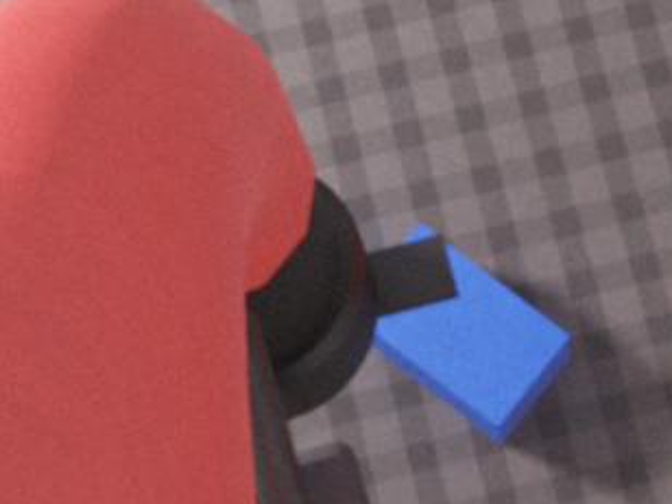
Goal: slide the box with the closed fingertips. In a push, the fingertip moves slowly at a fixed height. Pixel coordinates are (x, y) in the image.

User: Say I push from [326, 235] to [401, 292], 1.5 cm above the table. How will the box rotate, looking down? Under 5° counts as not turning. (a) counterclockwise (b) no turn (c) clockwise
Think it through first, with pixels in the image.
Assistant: In the image, it goes mostly right.
The center of mass is at [460, 335].
The push's line passes through the center of mass.
Pushing right, through the center of mass, slides it with almost no turn.
Answer: b
